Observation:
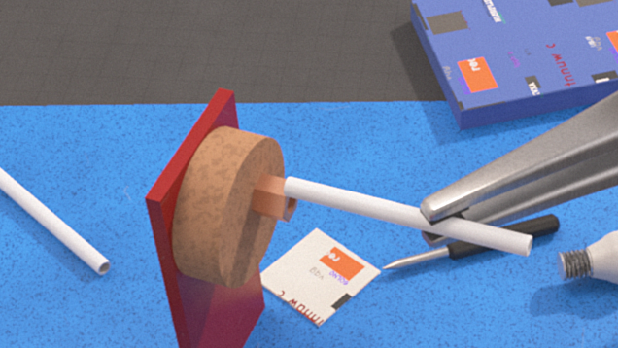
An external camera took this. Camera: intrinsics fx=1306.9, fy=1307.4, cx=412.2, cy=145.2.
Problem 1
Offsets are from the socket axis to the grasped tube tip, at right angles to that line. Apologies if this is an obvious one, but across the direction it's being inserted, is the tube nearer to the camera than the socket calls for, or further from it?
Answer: nearer
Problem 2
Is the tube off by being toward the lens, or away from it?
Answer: Toward the lens, 12.9 mm.
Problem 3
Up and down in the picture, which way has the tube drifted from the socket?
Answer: Up
